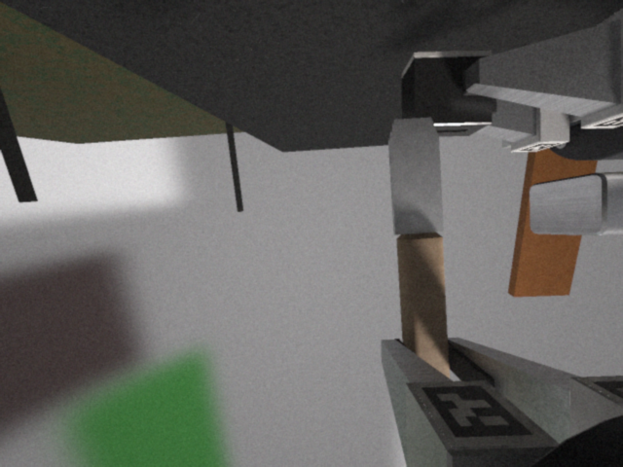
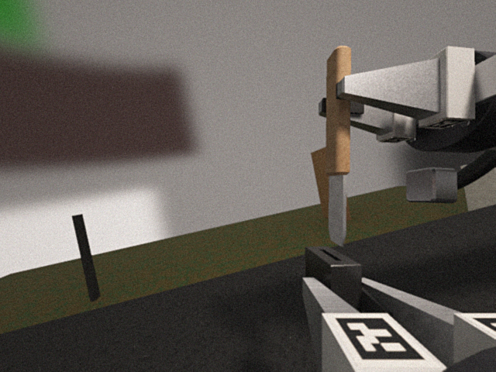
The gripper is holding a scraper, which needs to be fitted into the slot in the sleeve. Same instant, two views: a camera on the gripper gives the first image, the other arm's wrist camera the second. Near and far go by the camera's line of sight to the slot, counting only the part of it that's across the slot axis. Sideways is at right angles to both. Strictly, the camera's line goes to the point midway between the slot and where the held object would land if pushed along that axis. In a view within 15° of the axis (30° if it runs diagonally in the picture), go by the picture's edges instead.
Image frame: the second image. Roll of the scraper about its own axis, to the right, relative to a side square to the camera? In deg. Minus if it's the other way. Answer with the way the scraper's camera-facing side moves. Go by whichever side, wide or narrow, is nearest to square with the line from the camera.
27
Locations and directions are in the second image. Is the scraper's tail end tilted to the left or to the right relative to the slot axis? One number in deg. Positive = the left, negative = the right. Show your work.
Tip at (336, 243)
50 mm back along its center line: (337, 167)
If it were straight, that would be at (335, 167)
The difference has a component of 1.7 px to the right
At about 1.65 px/mm, that's 1.7 / 1.65 = 1.0 mm
Its tail end leans asin(1.0 / 50) = 1° that way, so its tip points to the left
Final answer: -1
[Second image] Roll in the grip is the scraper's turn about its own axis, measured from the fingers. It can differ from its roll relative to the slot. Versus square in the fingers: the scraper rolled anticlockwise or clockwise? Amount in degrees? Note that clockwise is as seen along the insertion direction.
2 degrees clockwise
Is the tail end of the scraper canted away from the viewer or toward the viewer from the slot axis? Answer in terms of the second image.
toward
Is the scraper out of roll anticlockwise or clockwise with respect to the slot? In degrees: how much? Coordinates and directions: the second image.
2 degrees clockwise
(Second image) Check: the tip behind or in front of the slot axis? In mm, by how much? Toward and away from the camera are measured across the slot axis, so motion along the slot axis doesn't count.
25.6 mm behind
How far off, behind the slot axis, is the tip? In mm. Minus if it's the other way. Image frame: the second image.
25.6
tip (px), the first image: (412, 118)
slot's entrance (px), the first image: (444, 131)
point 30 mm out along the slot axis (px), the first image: (444, 197)
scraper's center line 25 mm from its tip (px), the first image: (415, 183)
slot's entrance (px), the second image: (329, 254)
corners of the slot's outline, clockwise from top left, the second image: (318, 249), (323, 249), (342, 260), (336, 260)
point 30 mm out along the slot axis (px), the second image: (328, 199)
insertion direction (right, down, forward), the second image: [0.00, 1.00, -0.03]
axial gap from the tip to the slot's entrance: 0.5 mm
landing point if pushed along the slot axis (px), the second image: (336, 243)
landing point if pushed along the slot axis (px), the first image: (412, 117)
